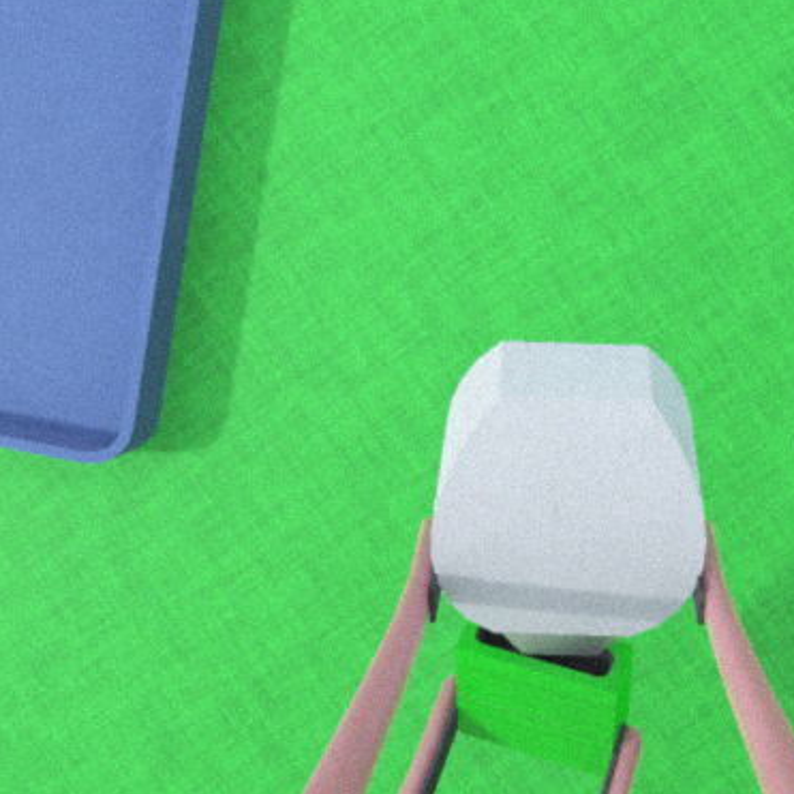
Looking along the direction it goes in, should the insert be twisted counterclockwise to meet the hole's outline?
No.

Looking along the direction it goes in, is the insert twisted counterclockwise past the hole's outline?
Yes.

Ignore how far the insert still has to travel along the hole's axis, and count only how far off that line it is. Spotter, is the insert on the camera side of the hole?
Yes

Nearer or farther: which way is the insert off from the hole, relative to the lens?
Nearer

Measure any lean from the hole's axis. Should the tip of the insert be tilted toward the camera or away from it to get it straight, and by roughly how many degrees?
Away from the camera, 2°

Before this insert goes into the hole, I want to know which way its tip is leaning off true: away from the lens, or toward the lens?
Toward the lens

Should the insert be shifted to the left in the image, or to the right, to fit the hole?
It should be shifted to the left.

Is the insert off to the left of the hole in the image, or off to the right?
It's off to the right.
